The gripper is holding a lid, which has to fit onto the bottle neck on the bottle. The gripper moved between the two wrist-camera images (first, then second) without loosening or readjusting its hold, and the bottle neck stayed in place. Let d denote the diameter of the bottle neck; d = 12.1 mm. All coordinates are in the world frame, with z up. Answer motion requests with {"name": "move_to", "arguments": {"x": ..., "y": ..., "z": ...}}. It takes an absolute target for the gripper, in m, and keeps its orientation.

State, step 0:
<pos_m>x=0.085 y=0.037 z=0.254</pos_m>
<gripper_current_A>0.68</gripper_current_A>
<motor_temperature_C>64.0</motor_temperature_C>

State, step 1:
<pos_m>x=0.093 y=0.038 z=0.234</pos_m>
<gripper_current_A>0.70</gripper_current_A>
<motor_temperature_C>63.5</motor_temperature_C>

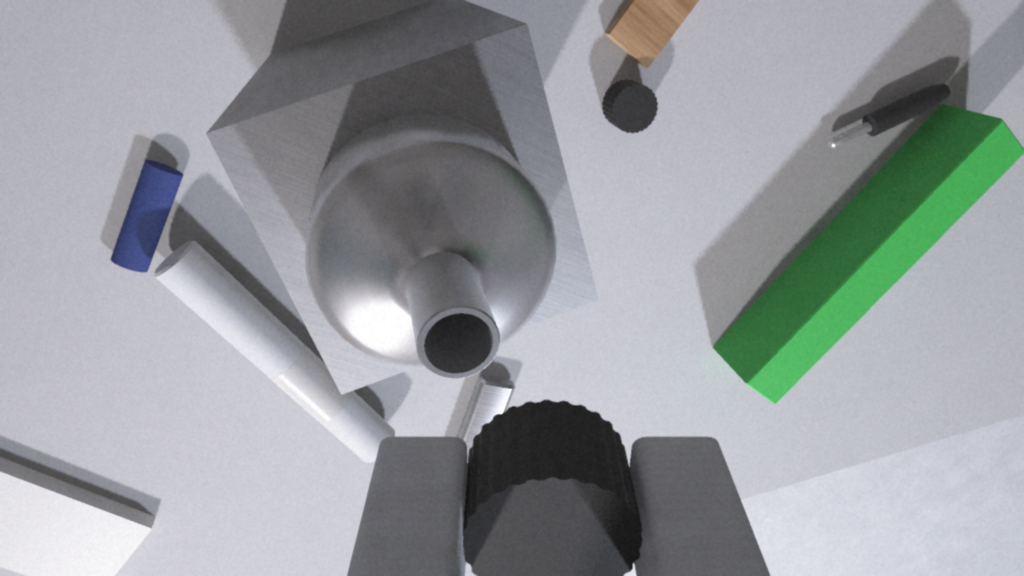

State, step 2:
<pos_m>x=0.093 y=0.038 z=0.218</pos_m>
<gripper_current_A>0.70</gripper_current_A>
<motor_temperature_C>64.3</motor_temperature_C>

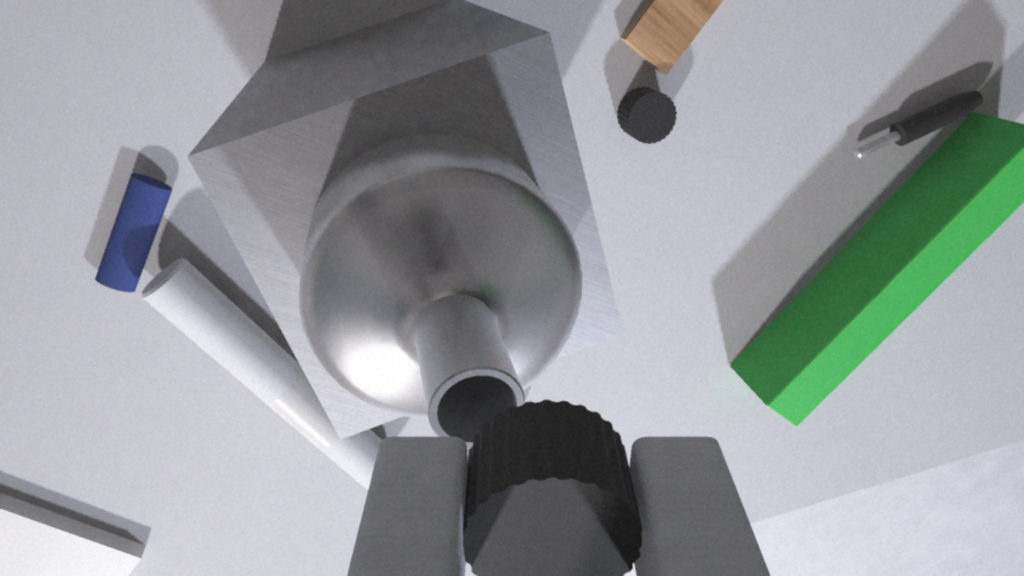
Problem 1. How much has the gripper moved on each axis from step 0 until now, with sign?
x=0.008 y=0.001 z=-0.036
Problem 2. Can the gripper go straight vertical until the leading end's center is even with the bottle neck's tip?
{"name": "move_to", "arguments": {"x": 0.093, "y": 0.038, "z": 0.208}}
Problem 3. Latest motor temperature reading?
64.3 C
